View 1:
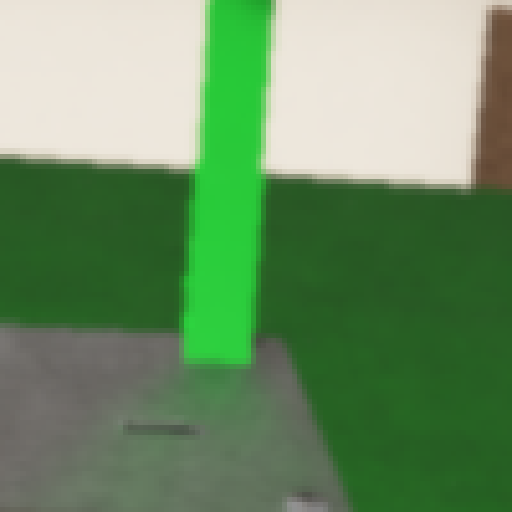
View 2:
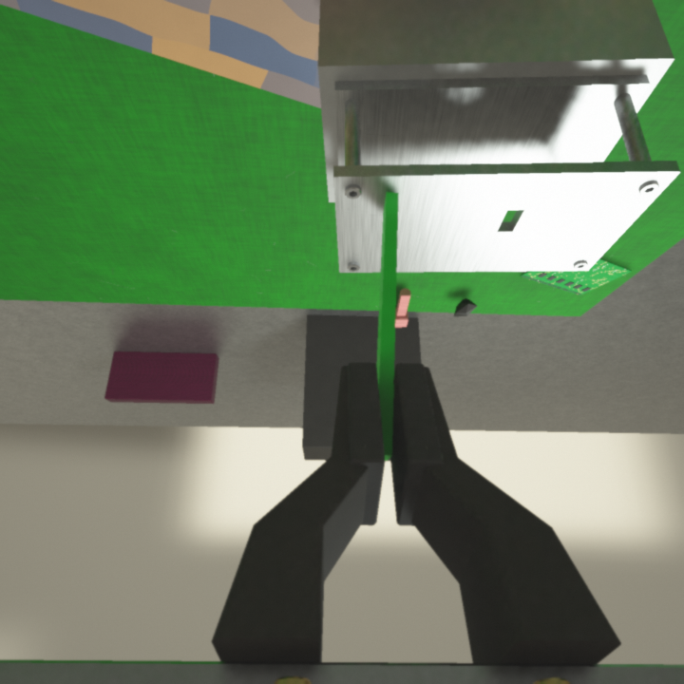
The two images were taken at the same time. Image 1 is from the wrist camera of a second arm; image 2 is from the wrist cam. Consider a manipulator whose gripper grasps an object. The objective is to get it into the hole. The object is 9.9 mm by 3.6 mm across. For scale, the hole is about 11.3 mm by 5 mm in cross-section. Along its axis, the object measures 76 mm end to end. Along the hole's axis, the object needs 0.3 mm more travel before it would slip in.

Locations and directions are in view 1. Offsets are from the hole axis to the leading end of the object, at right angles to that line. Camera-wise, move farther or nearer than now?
Nearer

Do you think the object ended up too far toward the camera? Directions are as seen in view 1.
No

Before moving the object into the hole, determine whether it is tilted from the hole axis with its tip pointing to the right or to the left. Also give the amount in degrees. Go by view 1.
0.2 deg left

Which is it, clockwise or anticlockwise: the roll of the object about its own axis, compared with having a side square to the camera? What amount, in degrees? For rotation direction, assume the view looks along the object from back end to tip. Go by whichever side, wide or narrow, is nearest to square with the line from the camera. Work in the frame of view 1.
Hard to tell from this view: somewhere between 12.0 deg clockwise and 24.0 deg anticlockwise. A closer look or another angle would help.

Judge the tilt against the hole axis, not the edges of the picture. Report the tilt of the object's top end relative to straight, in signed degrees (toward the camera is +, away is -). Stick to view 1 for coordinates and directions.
-3.6°

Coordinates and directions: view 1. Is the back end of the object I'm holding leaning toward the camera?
No.
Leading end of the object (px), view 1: [216, 359]
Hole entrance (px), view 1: [162, 428]
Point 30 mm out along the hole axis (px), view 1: [175, 204]
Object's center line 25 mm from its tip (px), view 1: [227, 191]
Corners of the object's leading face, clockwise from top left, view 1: [183, 355], [248, 359], [249, 363], [183, 359]
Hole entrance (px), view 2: [510, 221]
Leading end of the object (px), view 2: [390, 203]
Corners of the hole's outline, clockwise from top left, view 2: [507, 210], [524, 210], [512, 231], [497, 231]
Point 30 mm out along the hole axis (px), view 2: [523, 304]
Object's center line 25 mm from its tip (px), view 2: [388, 274]
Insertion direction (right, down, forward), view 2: [0.00, -0.93, 0.37]
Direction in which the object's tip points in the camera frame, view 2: [0.07, -0.93, 0.37]
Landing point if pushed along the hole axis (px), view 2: [390, 202]
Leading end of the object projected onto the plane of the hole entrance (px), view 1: [216, 361]

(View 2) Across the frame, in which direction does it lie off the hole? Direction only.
left

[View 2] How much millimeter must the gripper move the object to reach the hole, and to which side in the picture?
35.5 mm to the right
